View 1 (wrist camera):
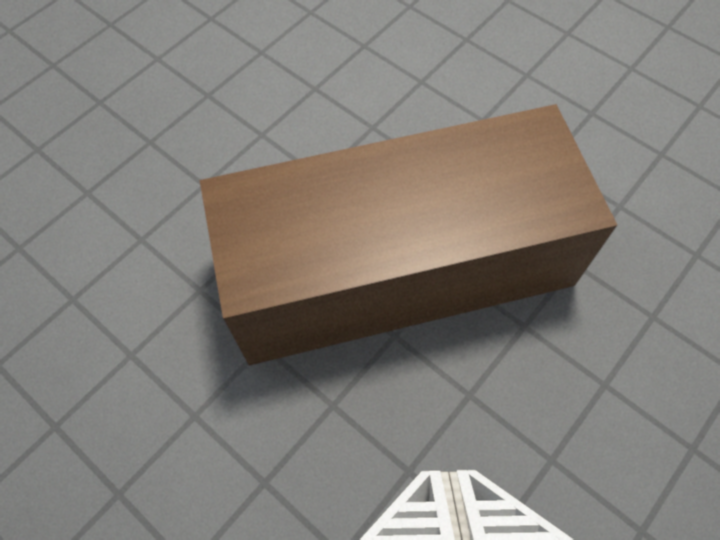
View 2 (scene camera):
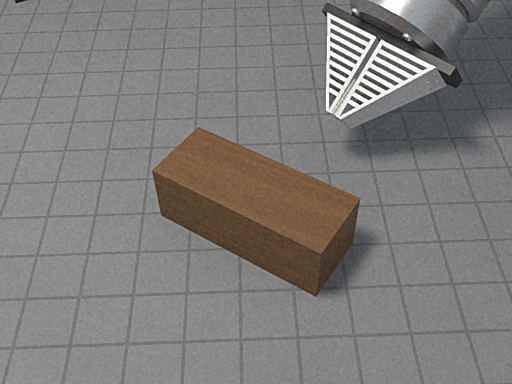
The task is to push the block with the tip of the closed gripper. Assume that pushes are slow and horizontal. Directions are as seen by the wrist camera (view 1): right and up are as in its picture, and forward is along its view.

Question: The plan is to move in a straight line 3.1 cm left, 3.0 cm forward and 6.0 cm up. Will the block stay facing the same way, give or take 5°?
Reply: No
